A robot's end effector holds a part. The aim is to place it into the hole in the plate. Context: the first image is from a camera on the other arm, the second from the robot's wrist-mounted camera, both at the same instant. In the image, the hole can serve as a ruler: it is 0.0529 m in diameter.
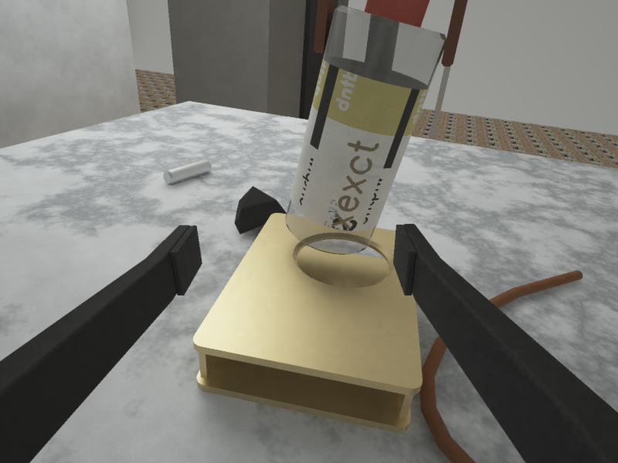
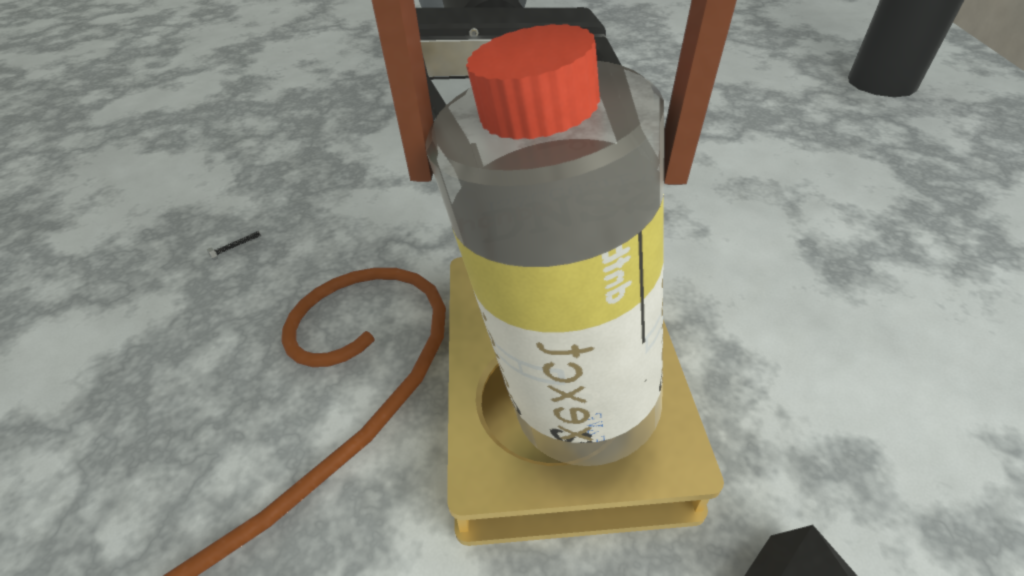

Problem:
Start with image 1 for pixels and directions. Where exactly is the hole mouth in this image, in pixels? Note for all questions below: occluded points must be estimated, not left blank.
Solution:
[343, 257]

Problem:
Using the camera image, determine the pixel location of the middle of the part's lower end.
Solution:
[327, 230]

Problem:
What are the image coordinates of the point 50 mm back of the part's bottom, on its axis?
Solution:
[352, 149]

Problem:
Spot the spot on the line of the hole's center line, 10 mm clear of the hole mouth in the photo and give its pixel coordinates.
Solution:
[345, 241]

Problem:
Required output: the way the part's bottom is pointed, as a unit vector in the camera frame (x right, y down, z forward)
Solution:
[-0.23, 0.83, 0.51]

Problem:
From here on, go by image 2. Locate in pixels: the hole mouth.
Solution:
[550, 395]

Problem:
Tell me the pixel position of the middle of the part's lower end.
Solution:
[587, 401]

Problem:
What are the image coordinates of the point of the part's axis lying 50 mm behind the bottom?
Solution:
[571, 303]

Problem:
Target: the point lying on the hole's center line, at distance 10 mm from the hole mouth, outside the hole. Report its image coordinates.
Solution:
[551, 379]

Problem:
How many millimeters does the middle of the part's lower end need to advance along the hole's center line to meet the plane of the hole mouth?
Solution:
9.9 mm

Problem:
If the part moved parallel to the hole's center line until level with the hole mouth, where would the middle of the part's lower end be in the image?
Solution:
[585, 416]

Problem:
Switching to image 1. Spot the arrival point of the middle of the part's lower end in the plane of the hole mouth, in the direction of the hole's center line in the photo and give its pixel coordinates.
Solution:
[325, 244]

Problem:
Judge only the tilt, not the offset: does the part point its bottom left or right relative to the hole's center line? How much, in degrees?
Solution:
left, 9 deg

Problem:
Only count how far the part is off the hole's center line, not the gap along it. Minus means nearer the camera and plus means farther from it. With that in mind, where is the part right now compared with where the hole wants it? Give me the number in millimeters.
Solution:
+11.0 mm

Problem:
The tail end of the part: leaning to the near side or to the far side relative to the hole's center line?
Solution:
near side

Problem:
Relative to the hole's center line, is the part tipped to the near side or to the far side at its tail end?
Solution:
near side

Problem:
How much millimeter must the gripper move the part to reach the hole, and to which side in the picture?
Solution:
10.8 mm to the right

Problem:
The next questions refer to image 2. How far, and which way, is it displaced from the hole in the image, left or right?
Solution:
13.5 mm right

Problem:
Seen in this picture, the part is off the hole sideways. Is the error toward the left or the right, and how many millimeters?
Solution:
Toward the right, 13.5 mm
